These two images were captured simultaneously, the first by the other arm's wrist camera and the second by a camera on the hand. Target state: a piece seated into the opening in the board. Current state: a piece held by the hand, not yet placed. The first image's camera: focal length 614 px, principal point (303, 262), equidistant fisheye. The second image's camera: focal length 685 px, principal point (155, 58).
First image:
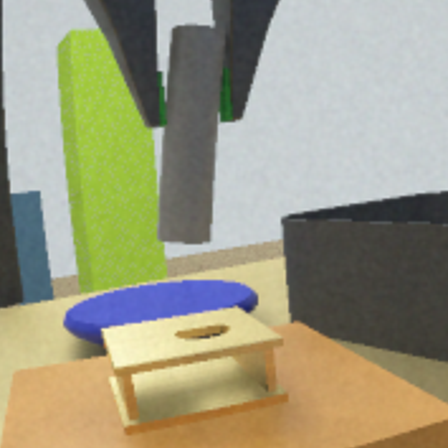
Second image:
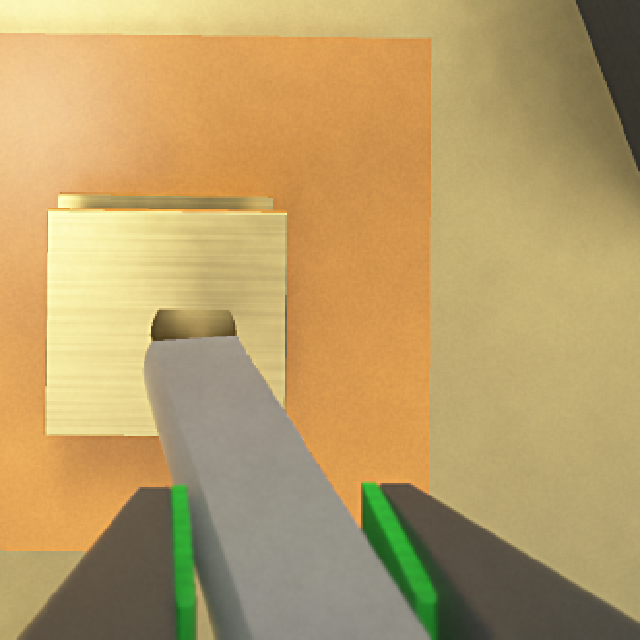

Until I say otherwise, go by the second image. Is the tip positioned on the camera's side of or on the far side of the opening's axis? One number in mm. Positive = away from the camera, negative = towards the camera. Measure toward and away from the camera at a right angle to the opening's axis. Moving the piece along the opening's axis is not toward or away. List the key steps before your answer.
The second image: tip at (194, 368), opening at (193, 334)
The first image: tip at (183, 240), opening at (202, 331)
Let g be the gap along the axis, d the offset away from the second image's camera, and s the offset to the right in the second image
s ≈ -0.6 mm
In the second image it looks 5.0 mm out along the axis: 0.36 g + 0.93 d + 0.01 s = 5.0
In the first image it looks 28.7 mm out along the axis: 0.97 g - 0.24 d + 0.09 s = 28.7
Solving: g = 28.3 mm, d = -5.6 mm
Answer: -5.6
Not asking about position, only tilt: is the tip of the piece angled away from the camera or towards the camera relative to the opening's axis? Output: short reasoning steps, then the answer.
Tip at (194, 368)
30 mm back along its center line: (246, 485)
If it were straight, that would be at (209, 478)
The difference has a component of 13.7 px away from the camera
At about 8.46 px/mm, that's 13.7 / 8.46 = 1.6 mm
Its rear end leans asin(1.6 / 30) = 3° that way, so its tip points towards the camera
Answer: Towards
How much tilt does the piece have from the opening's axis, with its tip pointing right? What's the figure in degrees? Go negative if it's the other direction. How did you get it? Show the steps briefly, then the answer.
Tip at (194, 368)
30 mm back along its center line: (246, 485)
If it were straight, that would be at (209, 478)
The difference has a component of 36.2 px right
At about 8.39 px/mm, that's 36.2 / 8.39 = 4.3 mm
Its rear end leans asin(4.3 / 30) = 8° that way, so its tip points left
Answer: -8
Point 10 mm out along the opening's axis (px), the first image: (198, 300)
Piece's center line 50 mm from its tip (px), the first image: (194, 79)
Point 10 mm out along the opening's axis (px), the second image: (196, 355)
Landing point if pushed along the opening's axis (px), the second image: (186, 307)
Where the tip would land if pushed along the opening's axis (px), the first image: (194, 328)
